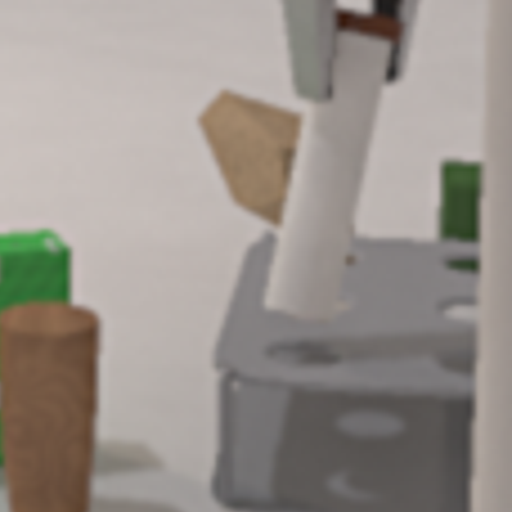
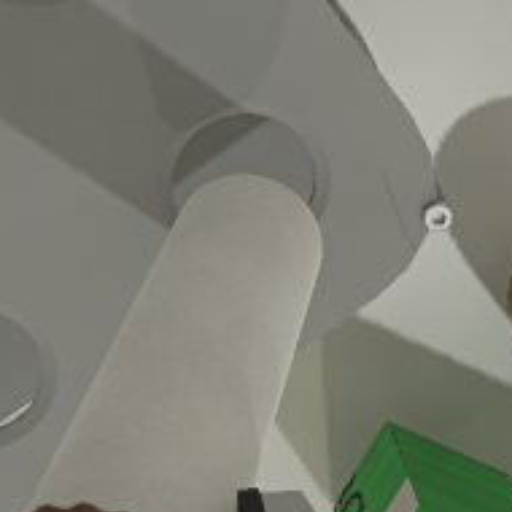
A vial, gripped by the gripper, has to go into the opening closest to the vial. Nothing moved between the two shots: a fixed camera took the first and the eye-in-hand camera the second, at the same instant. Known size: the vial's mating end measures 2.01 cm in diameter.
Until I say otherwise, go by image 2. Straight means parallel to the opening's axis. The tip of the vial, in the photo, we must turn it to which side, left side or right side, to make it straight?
left
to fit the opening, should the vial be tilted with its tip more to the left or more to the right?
left
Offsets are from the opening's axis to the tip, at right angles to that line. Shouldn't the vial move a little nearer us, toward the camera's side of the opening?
Yes
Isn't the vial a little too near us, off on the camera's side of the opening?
No
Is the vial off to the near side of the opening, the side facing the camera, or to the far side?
far
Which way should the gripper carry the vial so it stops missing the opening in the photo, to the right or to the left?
It should carry it to the right.
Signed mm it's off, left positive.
1.5 mm
